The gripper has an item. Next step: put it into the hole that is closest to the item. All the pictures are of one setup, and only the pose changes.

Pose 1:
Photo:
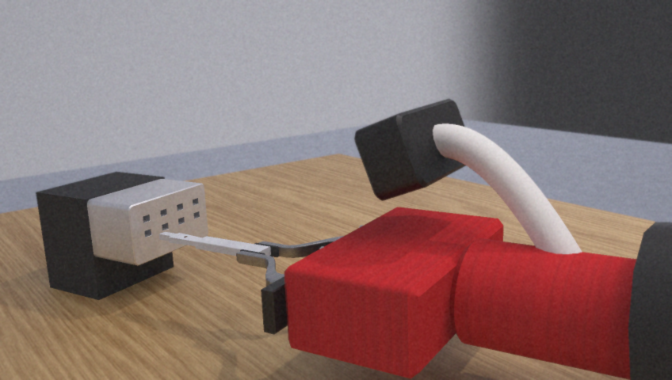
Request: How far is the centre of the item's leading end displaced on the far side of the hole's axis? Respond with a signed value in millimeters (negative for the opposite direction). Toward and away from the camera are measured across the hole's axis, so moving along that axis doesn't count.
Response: 0.0
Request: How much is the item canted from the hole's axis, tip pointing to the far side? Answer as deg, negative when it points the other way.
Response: 0
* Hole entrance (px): x=148, y=233
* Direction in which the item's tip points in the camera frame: [-0.85, -0.09, 0.51]

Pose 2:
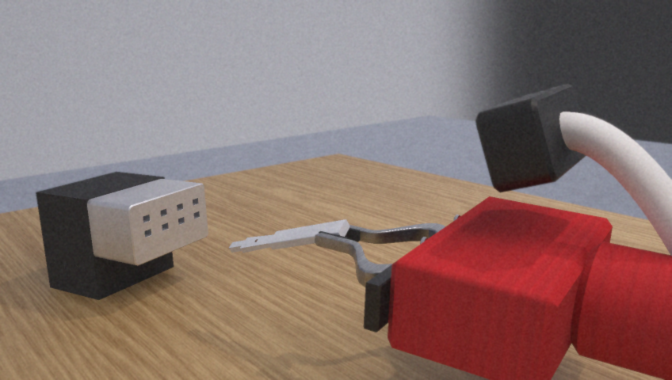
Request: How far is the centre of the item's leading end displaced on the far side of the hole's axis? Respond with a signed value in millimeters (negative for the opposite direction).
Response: 1.1
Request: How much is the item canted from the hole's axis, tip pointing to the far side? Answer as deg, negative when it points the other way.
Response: 7
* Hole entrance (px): x=148, y=233
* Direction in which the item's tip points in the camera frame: [-0.81, 0.17, 0.57]
